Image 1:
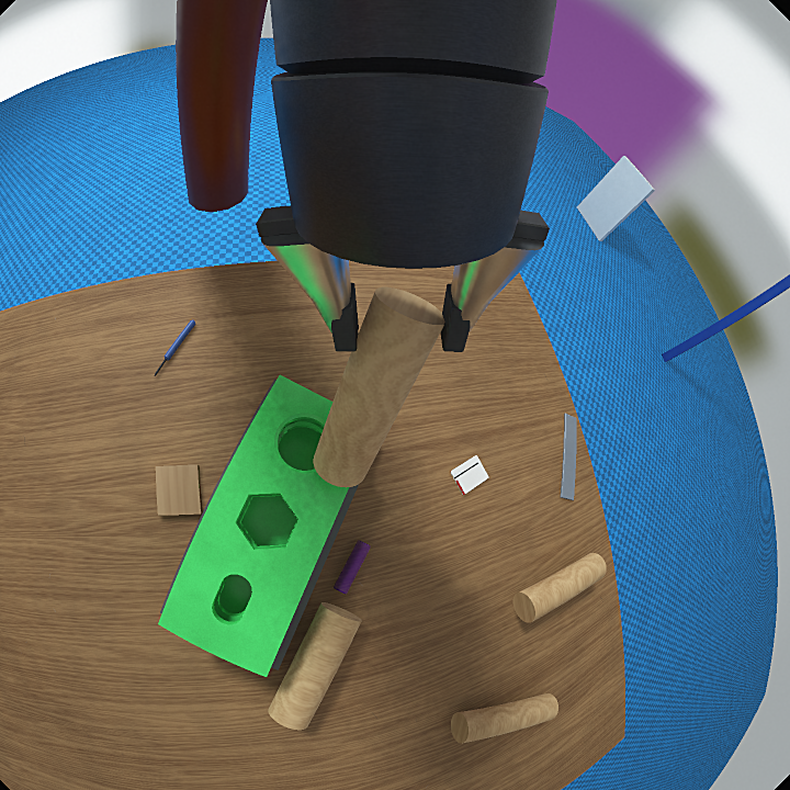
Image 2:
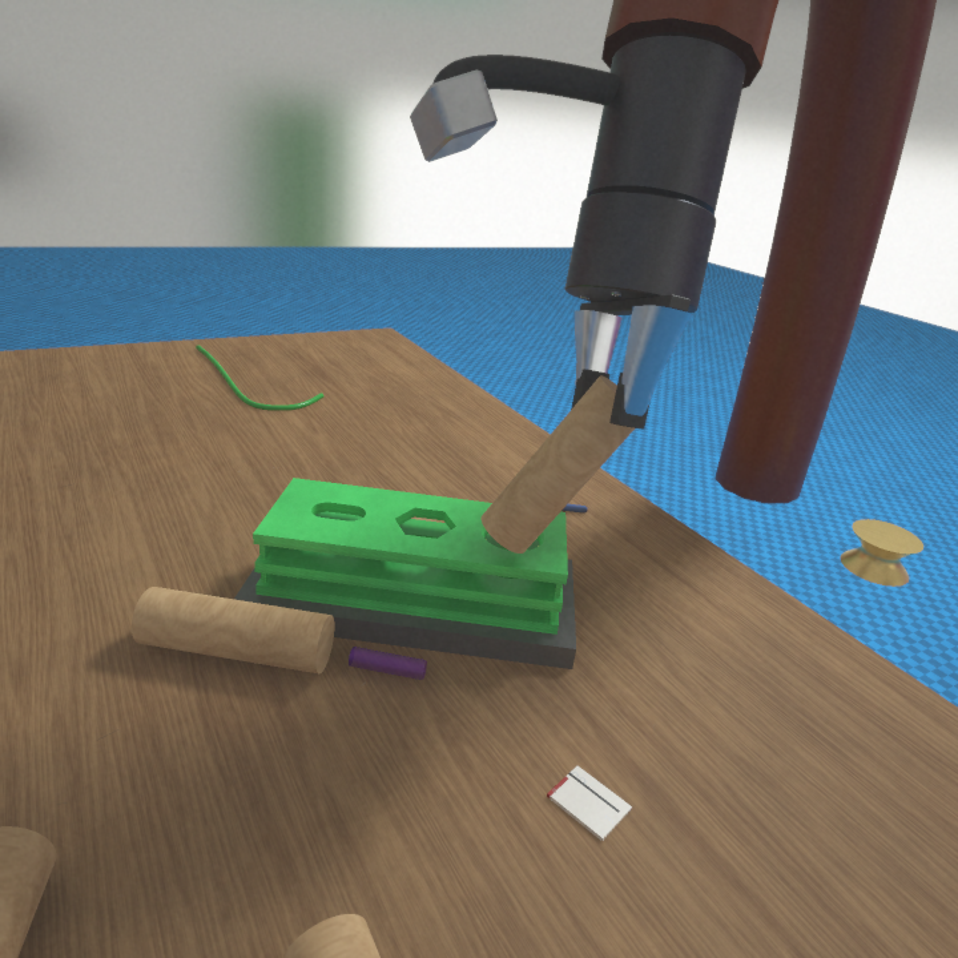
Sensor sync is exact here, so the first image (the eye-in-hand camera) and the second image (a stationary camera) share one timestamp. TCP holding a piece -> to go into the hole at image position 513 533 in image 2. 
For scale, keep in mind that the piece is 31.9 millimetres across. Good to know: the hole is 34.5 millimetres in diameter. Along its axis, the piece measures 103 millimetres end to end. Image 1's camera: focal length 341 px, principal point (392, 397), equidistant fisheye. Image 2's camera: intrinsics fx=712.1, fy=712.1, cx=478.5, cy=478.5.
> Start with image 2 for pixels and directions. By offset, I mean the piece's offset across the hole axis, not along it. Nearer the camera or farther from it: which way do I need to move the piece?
Farther from it.
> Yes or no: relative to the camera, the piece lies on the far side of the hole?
No
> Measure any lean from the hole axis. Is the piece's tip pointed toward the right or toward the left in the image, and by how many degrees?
Toward the left, 31°
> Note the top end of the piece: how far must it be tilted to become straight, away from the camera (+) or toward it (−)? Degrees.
-6°
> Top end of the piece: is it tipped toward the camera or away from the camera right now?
away
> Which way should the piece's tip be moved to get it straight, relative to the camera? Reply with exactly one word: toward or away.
away
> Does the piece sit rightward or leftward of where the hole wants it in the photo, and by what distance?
Leftward, 6 mm
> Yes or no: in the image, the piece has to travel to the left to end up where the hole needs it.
No
